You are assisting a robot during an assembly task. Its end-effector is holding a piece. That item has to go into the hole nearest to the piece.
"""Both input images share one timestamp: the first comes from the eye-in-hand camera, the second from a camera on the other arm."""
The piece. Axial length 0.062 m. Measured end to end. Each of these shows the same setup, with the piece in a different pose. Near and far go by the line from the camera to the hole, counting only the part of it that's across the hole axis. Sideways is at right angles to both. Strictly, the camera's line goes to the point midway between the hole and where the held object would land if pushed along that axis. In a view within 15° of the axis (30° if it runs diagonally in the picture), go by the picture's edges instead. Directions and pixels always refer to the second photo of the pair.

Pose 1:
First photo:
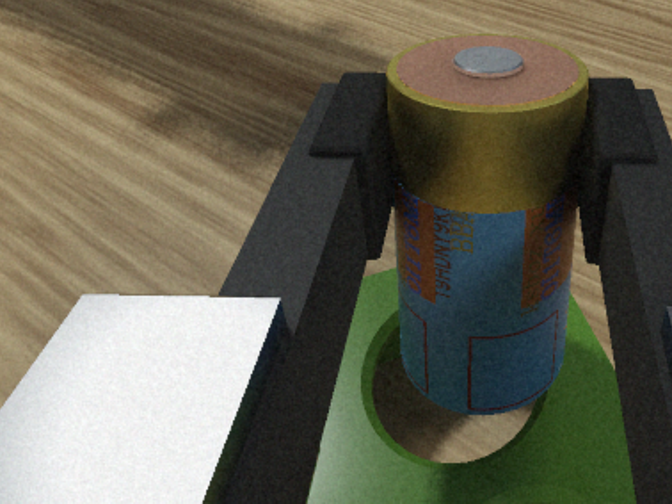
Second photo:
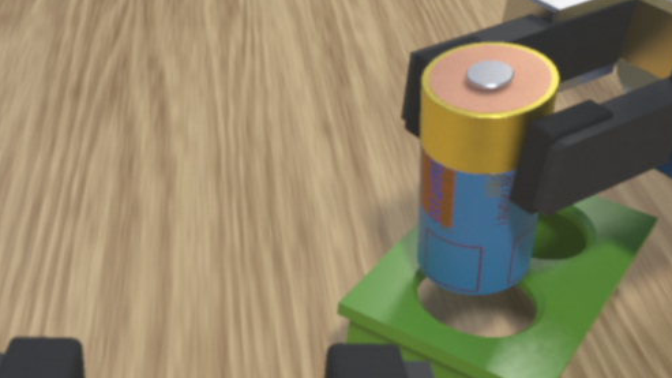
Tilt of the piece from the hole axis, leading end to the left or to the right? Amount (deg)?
right, 7°
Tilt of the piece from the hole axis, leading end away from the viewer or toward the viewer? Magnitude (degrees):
away, 8°
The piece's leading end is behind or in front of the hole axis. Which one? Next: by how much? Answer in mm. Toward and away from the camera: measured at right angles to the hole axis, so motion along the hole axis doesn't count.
behind, 3.9 mm
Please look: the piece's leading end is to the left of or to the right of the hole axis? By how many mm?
left, 4.3 mm

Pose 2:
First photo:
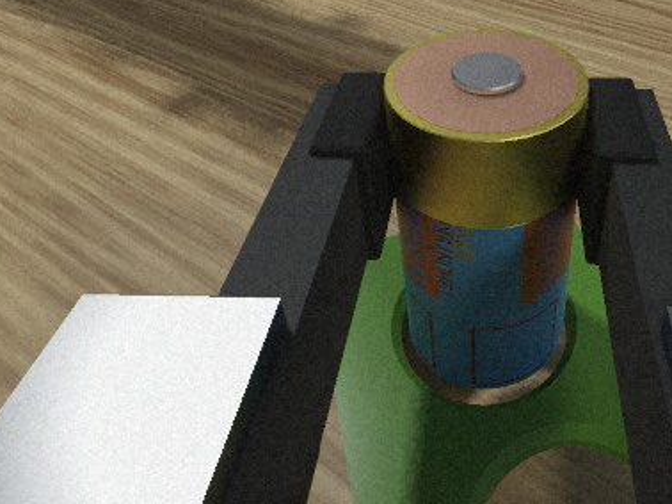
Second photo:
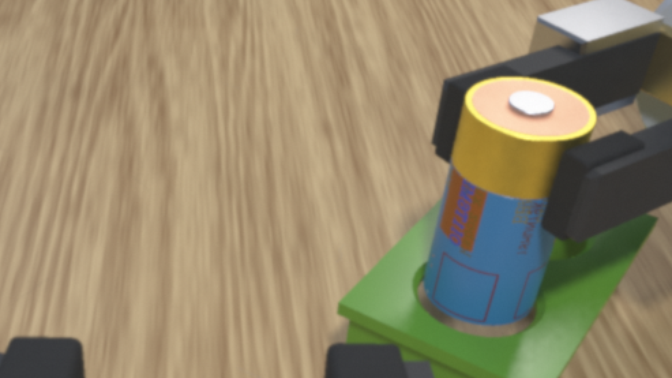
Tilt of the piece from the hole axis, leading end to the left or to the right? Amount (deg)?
0°
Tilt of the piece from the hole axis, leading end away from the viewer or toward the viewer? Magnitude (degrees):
0°
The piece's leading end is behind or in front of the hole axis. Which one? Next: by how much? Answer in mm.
behind, 0.2 mm
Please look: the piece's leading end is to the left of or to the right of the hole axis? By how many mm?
left, 0.3 mm

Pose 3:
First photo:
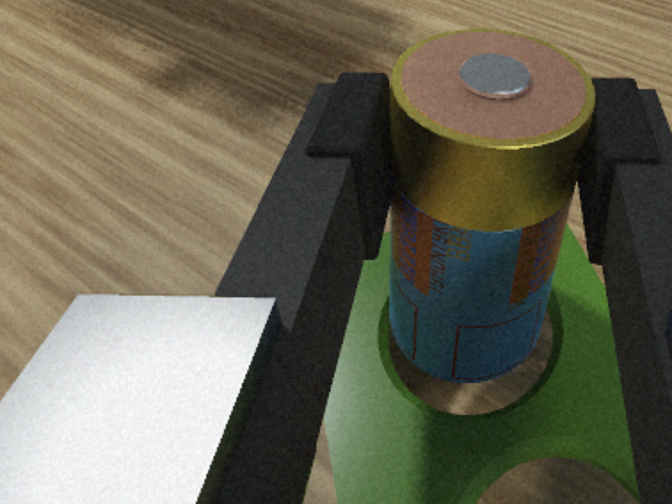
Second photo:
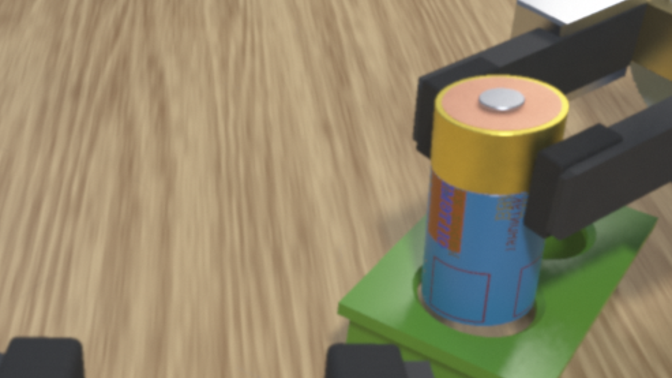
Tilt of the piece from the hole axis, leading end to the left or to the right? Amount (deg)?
right, 7°
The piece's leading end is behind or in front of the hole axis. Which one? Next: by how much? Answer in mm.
in front, 2.3 mm
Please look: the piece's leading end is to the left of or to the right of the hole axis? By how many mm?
left, 0.4 mm
